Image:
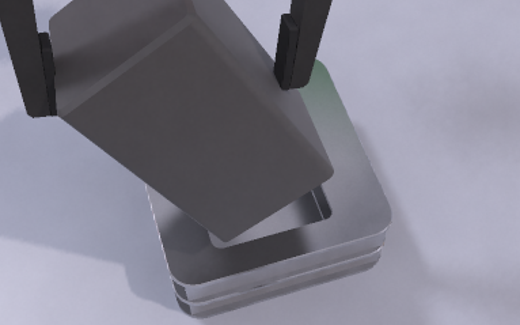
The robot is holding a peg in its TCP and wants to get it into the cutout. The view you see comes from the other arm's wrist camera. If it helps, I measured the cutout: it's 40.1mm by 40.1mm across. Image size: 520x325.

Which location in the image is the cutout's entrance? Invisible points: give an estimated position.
(256, 181)
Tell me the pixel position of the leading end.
(263, 165)
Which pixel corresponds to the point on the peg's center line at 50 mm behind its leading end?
(155, 59)
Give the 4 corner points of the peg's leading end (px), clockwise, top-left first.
(203, 156), (297, 94), (333, 176), (227, 242)
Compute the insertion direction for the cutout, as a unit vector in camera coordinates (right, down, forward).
[-0.02, 0.47, 0.88]
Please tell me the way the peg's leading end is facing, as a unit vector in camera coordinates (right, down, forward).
[0.50, 0.44, 0.74]
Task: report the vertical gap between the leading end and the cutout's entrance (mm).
21.1 mm
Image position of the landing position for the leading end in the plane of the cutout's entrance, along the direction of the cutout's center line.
(263, 202)
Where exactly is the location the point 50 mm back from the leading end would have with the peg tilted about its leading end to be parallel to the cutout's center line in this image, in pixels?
(263, 46)
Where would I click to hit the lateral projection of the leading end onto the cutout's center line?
(256, 144)
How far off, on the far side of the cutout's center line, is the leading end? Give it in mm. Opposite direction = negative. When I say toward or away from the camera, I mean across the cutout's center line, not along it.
-7.7
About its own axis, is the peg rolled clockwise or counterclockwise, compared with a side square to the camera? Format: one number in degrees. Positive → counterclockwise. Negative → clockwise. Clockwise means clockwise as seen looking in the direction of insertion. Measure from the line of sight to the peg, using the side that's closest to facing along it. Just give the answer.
-19
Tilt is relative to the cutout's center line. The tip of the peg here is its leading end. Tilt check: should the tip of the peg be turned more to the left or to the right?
left
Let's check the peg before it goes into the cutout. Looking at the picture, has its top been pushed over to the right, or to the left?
Left
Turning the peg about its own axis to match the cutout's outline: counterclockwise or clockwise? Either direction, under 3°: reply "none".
none
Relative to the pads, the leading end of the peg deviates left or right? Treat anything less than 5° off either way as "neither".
right
